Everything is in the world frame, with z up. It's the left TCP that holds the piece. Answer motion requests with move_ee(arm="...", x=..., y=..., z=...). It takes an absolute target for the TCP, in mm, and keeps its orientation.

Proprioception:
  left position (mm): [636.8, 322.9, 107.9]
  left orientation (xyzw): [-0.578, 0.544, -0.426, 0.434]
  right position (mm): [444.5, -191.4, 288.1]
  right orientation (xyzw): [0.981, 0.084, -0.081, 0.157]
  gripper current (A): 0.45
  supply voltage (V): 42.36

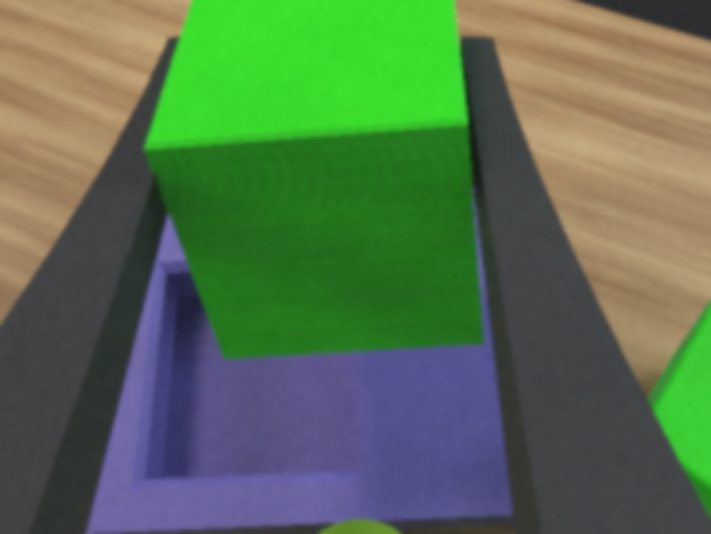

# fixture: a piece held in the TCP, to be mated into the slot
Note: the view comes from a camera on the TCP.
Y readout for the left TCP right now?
322.9 mm
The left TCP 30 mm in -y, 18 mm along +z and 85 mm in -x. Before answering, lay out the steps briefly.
Now at [636.8, 322.9, 107.9]
Move by [-85.0, -30.0, 18.0]
x: 636.8 - 85.0 = 551.8
y: 322.9 - 30.0 = 292.9
z: 107.9 + 18.0 = 125.9
=> move_ee(arm="left", x=551.8, y=292.9, z=125.9)
